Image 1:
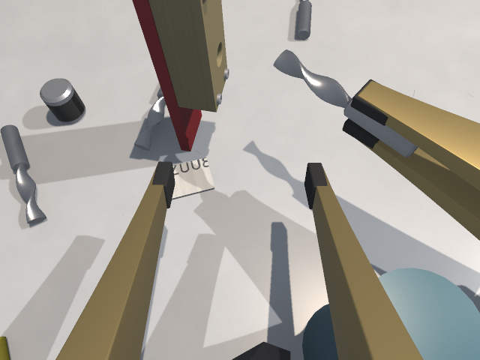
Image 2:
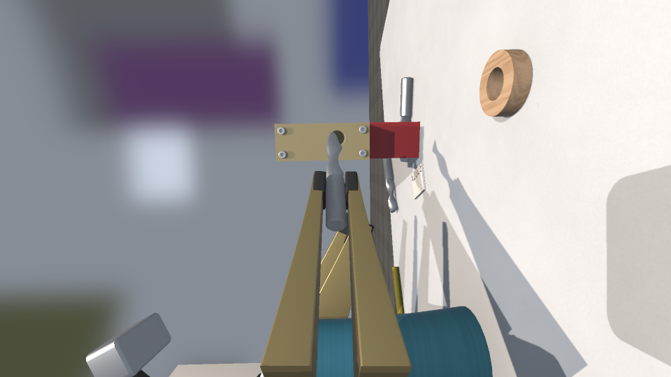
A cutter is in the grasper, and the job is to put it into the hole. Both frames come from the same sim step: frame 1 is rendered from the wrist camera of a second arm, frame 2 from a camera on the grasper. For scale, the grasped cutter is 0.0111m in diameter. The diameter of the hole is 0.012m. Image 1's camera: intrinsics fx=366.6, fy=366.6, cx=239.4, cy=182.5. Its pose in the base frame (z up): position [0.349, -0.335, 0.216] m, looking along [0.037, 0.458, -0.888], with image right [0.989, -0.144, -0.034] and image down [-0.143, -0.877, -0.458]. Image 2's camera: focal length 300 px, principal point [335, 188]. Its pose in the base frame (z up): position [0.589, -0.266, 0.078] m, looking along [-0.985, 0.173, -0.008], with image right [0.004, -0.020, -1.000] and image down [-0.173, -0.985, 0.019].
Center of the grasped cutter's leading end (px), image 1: [280, 57]
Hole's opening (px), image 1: [219, 54]
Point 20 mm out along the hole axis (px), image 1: [256, 59]
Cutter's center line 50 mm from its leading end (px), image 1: [359, 110]
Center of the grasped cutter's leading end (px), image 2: [334, 138]
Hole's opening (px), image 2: [337, 138]
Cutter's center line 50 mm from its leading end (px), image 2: [335, 186]
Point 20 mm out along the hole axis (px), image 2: [337, 138]
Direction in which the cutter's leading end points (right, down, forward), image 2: [-0.02, -0.69, 0.73]
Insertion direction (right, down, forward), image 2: [-0.01, -0.17, 0.98]
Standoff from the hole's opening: 32.5 mm
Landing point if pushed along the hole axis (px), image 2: [333, 138]
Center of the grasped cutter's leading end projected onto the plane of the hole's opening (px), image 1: [219, 50]

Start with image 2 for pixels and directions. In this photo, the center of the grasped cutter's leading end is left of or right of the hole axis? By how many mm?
Left, 3.0 mm

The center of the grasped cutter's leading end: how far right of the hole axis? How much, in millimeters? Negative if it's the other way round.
-3.0

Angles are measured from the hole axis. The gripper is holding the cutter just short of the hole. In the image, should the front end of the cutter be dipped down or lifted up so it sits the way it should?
down

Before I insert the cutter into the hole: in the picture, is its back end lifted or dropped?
Dropped

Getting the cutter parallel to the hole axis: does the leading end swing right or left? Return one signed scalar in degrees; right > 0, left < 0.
+0.5

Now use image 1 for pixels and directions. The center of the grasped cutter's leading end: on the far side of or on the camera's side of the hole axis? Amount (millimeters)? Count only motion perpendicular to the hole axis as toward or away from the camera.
Camera's side, 2.0 mm

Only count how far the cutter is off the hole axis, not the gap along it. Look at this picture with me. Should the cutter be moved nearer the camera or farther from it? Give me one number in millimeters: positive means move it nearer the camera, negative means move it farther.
-2.0 mm
